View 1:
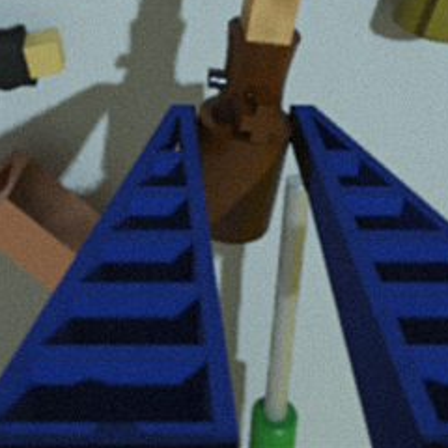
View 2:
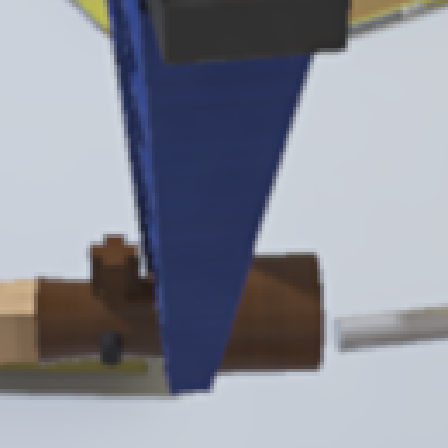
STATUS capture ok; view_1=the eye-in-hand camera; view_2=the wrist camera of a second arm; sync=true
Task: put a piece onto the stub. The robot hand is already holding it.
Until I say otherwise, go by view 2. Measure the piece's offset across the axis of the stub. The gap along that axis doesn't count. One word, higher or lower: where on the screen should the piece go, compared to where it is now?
lower
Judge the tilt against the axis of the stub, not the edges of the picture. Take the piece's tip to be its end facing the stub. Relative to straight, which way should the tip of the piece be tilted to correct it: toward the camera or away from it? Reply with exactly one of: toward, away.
away
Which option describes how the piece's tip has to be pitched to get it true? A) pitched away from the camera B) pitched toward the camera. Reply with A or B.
A
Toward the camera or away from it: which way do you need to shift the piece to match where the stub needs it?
Away
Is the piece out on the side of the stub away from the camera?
No
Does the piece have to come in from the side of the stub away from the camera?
No
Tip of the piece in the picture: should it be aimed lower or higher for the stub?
higher
